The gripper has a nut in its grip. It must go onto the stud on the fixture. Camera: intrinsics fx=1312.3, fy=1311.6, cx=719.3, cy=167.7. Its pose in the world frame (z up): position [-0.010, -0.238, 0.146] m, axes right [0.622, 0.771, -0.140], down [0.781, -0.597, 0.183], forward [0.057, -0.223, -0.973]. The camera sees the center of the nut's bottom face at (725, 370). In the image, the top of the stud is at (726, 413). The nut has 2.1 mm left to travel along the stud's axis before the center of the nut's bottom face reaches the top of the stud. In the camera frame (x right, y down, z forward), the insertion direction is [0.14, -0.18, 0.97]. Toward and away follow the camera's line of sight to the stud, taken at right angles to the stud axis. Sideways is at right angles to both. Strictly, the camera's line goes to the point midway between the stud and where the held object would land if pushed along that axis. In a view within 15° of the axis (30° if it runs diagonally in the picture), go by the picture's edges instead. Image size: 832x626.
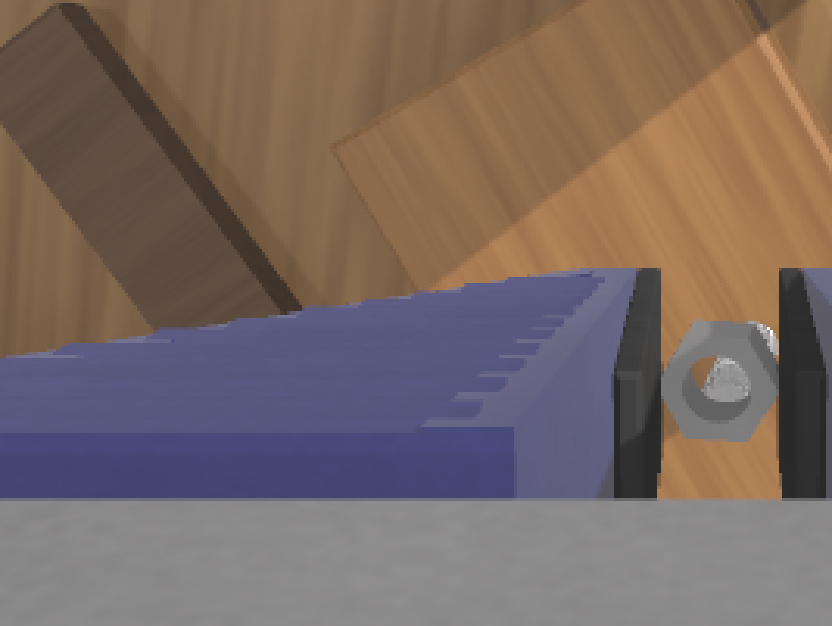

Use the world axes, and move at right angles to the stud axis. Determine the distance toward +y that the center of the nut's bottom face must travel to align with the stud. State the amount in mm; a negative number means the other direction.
-3.3

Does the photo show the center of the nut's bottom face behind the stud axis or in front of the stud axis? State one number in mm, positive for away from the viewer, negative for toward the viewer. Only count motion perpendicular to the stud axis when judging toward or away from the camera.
-4.8

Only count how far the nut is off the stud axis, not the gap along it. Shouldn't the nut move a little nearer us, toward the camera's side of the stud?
No

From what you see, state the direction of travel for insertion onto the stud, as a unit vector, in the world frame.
[0.00, 0.00, -1.00]

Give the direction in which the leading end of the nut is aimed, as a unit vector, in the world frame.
[0.00, 0.01, -1.00]
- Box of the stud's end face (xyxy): [696, 384, 756, 442]
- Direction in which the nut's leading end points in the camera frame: [0.15, -0.19, 0.97]
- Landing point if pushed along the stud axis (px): (728, 362)
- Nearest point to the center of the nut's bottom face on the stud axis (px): (723, 421)
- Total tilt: 1°
